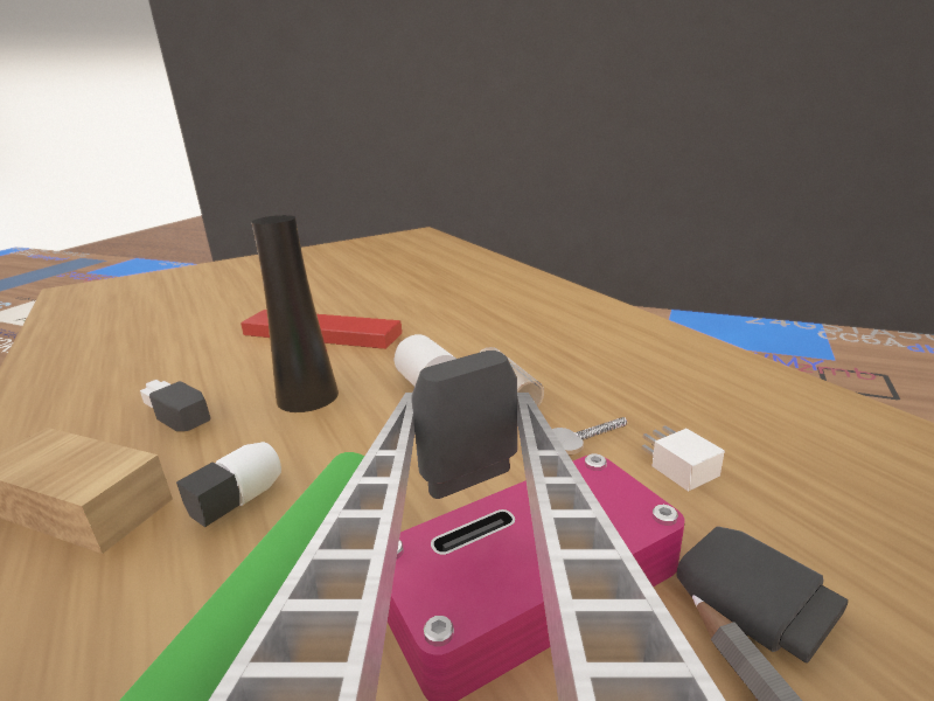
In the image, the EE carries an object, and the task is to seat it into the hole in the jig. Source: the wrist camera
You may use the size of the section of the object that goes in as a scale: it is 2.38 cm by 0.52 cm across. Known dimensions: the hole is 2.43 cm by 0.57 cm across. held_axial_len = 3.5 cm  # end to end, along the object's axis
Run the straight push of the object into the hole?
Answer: Yes. It's lined up and straight, so slide it straight in.
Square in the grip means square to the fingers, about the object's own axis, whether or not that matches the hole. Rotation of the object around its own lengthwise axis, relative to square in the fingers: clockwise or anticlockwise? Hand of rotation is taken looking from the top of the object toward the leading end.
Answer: Anticlockwise
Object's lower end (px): [470, 480]
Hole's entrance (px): [473, 531]
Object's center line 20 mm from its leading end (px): [467, 416]
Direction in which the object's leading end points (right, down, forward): [0.04, 0.91, 0.42]
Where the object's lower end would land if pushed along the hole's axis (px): [473, 530]
